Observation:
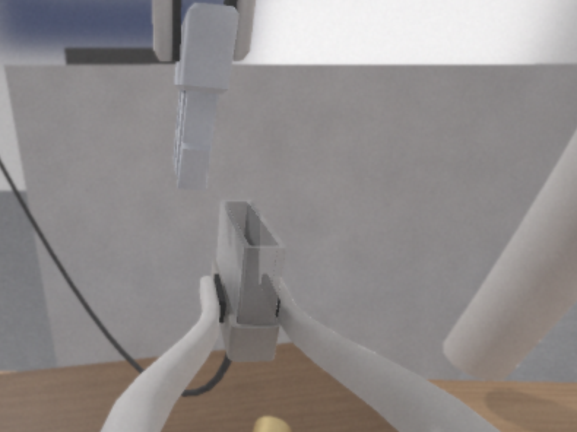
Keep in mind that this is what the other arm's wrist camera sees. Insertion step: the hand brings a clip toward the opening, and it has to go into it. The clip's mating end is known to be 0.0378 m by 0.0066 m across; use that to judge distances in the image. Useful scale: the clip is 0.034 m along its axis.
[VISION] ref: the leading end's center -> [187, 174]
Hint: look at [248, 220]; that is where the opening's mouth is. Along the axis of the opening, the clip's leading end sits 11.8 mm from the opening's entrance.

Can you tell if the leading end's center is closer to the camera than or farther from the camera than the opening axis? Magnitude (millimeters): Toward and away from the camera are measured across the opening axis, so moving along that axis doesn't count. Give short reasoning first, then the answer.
Leading end at [187, 174], opening at [248, 220]
Gap along the axis ≈ 11.8 mm
Pushed straight in, it lands at [186, 217]
Its miss has a component of 0.5 px farther from the camera
Scale that way ≈ 1.1 px/mm
Offset = 0.5 / 1.1 = 0.5 mm
So: 0.5 mm farther

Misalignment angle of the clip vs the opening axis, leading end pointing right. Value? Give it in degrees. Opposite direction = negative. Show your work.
Leading end at [187, 174]
30 mm back along its center line: [201, 42]
If it were straight, that would be at [190, 42]
The difference has a component of 11.0 px right
At about 4.3 px/mm, that's 11.0 / 4.3 = 2.6 mm
Its rear end leans asin(2.6 / 30) = 5° that way, so its leading end points left
So: -5

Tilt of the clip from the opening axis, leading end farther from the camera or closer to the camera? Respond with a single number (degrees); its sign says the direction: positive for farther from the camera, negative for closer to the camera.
-1

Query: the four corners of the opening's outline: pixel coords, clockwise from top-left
[225, 201], [246, 201], [279, 245], [249, 245]

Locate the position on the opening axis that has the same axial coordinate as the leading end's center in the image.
[252, 176]
